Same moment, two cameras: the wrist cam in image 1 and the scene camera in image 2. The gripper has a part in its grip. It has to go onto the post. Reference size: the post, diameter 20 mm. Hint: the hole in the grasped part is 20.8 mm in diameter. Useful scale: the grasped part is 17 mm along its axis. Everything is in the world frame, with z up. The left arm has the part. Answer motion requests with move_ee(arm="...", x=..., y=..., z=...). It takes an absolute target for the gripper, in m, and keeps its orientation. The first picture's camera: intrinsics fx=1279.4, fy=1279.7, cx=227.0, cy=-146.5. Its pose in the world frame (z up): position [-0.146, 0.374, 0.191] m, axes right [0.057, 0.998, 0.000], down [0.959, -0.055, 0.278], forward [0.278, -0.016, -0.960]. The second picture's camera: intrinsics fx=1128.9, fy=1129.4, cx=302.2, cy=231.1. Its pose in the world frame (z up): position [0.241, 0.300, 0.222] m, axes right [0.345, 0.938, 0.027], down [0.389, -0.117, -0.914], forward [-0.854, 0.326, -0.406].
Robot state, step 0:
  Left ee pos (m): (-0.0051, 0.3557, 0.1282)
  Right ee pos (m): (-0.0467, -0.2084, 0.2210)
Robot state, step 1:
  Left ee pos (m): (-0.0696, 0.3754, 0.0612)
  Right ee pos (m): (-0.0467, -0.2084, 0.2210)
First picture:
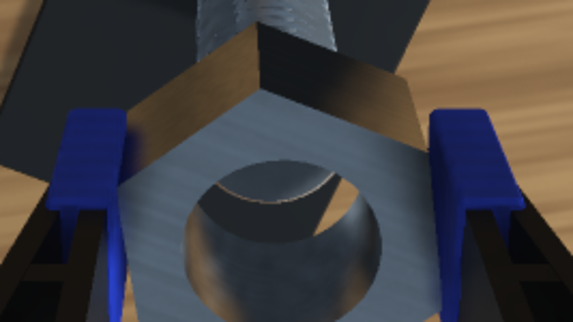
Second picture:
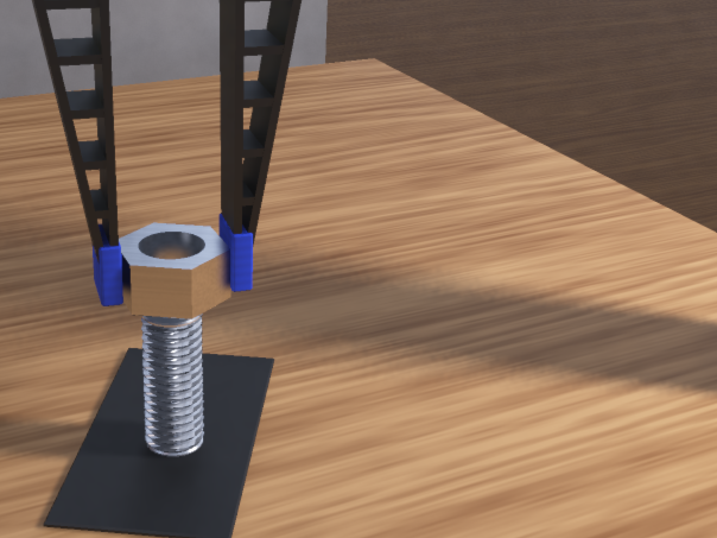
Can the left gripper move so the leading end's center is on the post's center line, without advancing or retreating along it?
move_ee(arm="left", x=-0.0703, y=0.3750, z=0.0612)
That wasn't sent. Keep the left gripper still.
move_ee(arm="left", x=-0.0696, y=0.3754, z=0.0612)
